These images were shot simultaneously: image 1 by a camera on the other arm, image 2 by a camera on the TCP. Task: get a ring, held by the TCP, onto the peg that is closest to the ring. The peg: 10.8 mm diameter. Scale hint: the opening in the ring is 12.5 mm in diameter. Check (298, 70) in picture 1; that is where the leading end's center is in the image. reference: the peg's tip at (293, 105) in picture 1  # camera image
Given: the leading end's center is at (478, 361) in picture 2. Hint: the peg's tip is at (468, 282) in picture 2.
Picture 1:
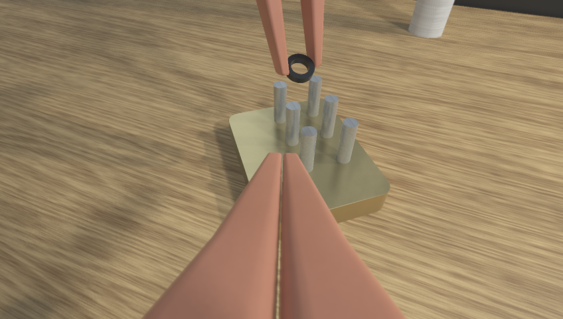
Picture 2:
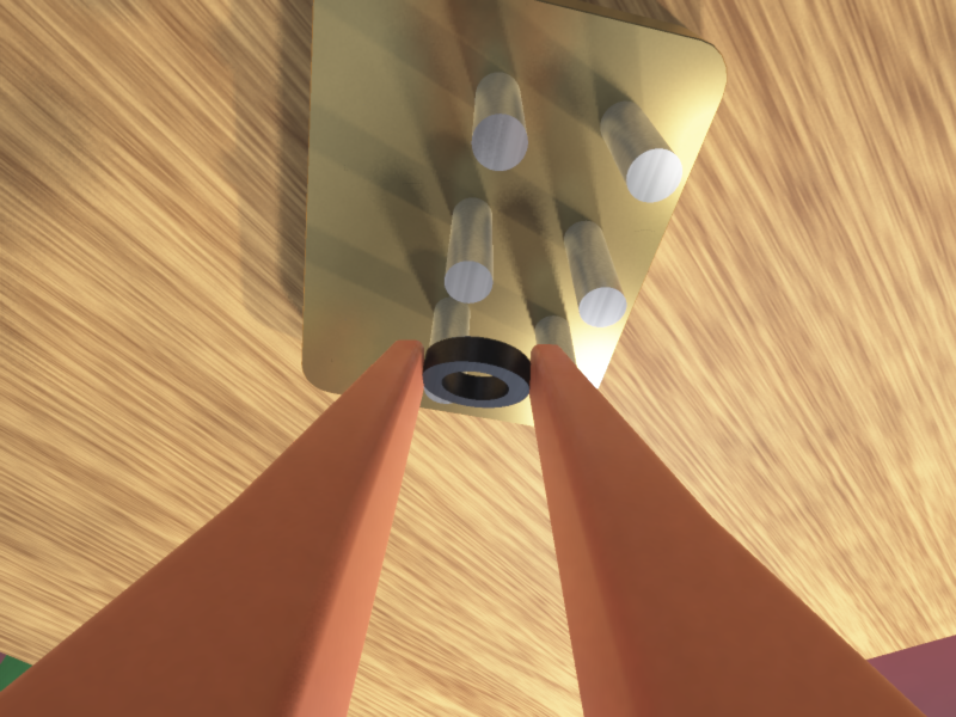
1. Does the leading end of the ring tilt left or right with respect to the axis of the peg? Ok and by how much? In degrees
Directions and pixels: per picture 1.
Left, 9°

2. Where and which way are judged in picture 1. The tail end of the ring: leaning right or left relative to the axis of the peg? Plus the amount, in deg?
Right, 9°

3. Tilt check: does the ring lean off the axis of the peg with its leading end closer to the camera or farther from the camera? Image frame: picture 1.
Farther

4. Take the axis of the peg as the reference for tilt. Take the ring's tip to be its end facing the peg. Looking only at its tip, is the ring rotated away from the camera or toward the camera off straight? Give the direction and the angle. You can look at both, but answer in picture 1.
Away from the camera, 25°

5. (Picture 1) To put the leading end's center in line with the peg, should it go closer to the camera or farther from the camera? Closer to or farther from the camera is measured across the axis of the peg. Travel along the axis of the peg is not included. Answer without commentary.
Closer

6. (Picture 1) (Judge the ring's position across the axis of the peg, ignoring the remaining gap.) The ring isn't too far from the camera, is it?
Yes, it is.

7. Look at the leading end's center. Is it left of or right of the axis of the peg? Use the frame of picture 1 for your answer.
Right

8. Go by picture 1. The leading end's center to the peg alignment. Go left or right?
Left
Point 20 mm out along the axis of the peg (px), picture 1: (294, 81)
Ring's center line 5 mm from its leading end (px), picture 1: (300, 66)
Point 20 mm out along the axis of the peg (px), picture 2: (465, 333)
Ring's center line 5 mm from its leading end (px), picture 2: (475, 385)
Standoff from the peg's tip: 27.8 mm
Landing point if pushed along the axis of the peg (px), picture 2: (480, 286)
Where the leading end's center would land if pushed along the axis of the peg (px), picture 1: (296, 105)

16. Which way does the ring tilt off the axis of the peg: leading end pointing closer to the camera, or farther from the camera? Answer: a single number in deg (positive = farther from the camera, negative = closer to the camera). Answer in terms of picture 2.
-26
